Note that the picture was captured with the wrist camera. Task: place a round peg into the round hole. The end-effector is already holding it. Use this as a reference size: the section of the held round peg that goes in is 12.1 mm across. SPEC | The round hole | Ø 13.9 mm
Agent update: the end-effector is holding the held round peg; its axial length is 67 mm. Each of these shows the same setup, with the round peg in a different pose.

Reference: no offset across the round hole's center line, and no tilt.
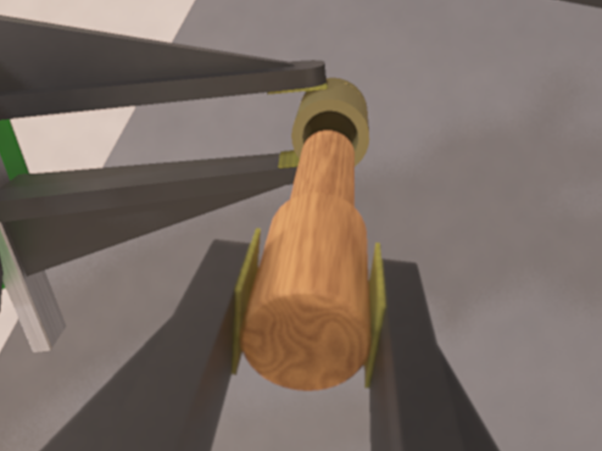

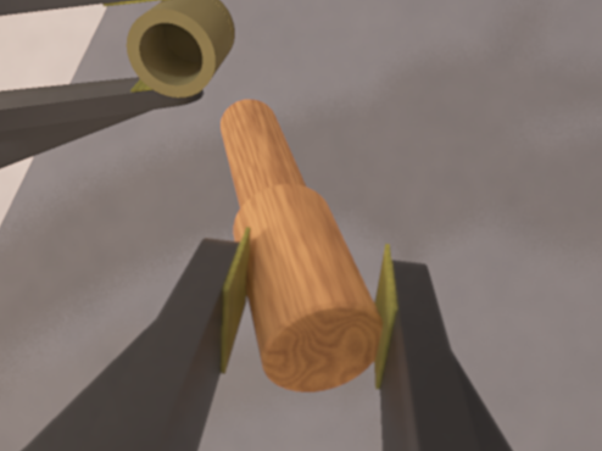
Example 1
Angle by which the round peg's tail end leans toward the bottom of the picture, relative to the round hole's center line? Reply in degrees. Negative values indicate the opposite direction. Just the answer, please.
+3
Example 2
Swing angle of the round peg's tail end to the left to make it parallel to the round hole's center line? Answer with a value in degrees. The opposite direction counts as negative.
+18
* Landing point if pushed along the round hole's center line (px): [255, 105]

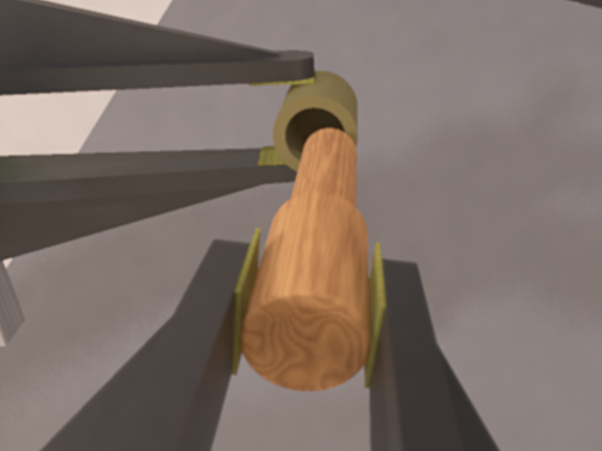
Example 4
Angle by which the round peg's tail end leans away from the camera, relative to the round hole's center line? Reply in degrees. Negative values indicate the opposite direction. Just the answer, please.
-1
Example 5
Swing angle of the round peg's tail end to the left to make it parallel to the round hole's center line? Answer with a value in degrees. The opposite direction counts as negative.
0
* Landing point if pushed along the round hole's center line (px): [330, 149]

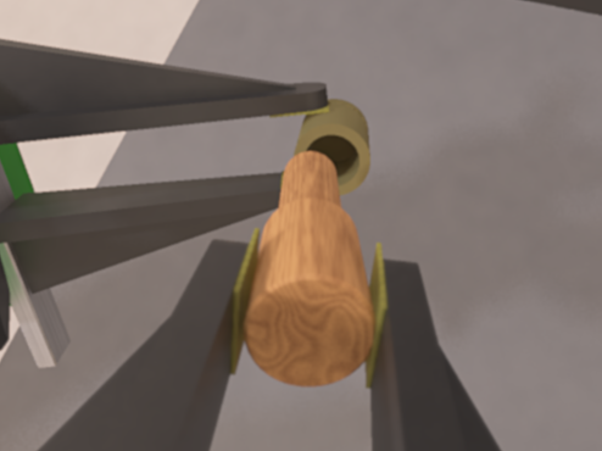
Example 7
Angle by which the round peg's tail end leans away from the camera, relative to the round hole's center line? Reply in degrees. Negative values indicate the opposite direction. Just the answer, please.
-6
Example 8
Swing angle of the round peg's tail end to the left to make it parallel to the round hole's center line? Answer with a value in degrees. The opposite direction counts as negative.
+3
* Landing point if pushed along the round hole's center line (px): [313, 158]

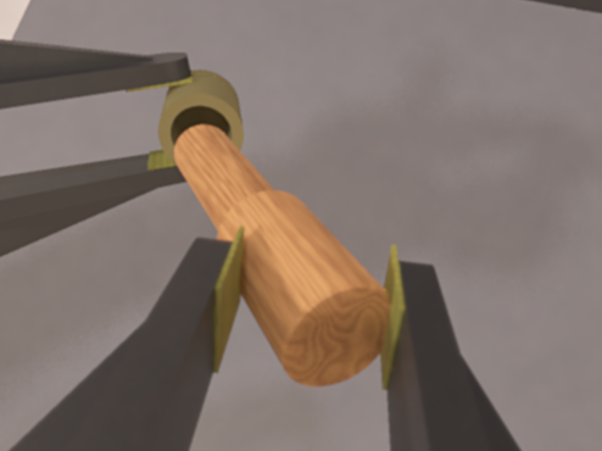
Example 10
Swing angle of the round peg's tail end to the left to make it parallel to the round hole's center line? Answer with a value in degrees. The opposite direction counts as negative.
+16
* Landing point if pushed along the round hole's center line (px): [201, 131]

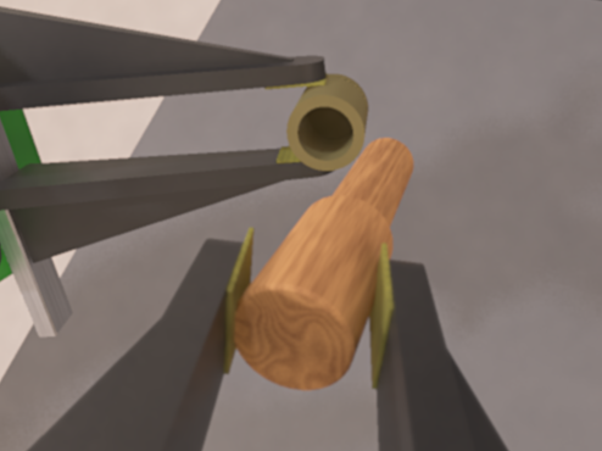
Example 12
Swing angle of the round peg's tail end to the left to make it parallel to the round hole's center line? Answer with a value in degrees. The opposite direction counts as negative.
-10
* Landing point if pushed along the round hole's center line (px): [389, 143]

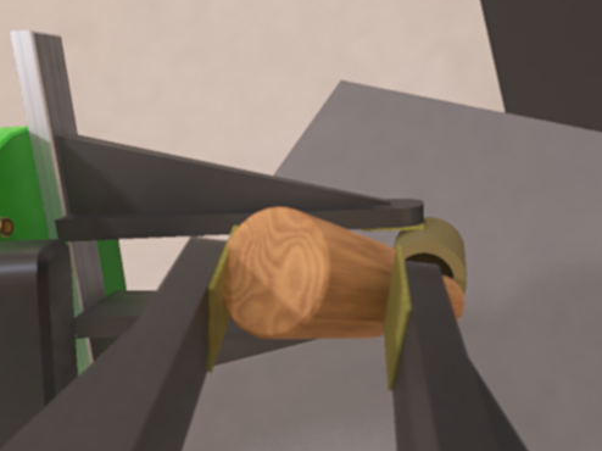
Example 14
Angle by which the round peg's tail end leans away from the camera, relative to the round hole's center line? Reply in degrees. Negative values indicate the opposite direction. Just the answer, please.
-23
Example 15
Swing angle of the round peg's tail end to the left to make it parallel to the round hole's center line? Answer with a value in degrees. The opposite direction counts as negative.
-19
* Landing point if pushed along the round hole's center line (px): [441, 299]

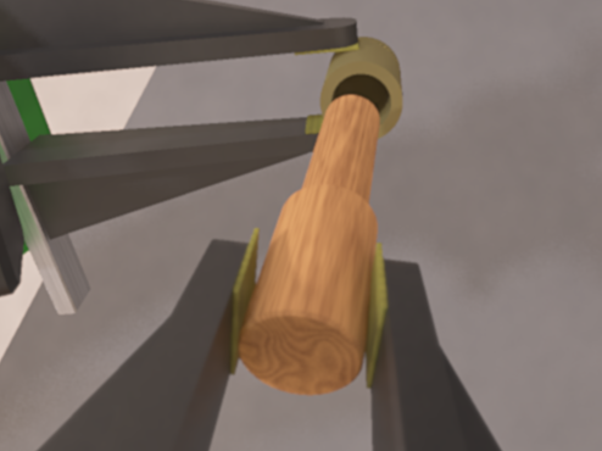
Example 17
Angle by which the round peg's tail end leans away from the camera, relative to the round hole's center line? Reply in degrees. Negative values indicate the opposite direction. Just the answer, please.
+6
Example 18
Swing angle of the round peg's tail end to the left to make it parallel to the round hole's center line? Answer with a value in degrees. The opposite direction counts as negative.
-2
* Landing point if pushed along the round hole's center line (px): [354, 105]
